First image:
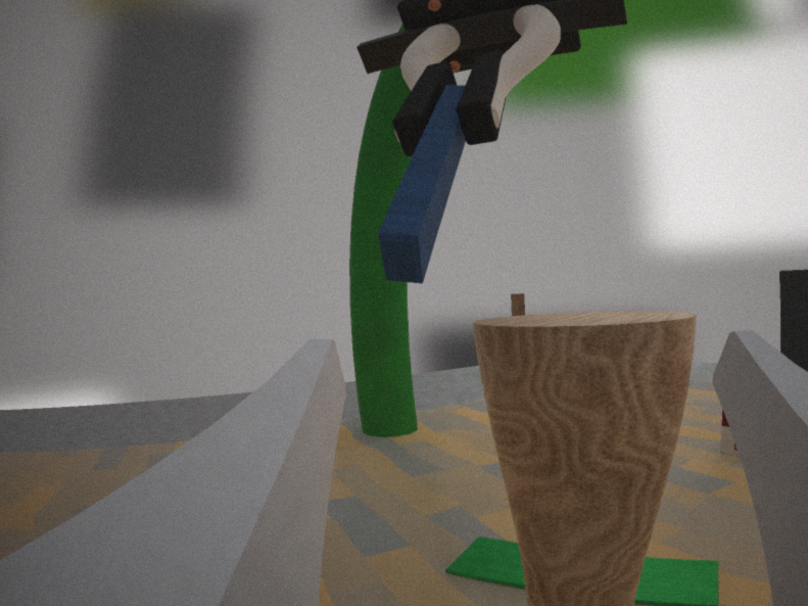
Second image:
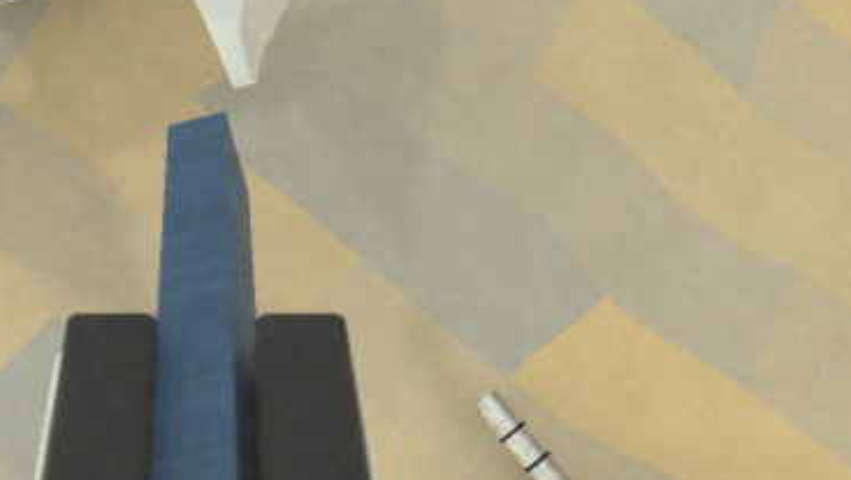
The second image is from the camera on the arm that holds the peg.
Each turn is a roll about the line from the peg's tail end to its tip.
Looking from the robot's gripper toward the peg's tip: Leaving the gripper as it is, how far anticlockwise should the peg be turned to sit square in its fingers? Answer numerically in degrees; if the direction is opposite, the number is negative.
-15
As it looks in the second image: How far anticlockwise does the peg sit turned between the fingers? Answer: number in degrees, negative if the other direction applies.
15
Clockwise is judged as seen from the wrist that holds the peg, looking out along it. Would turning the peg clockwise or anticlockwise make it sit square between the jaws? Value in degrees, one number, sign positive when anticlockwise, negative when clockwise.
-15
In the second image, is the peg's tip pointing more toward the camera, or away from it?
Away
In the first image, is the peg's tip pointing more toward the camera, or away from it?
Toward
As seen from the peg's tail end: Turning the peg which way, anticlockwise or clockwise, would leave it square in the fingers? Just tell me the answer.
Clockwise
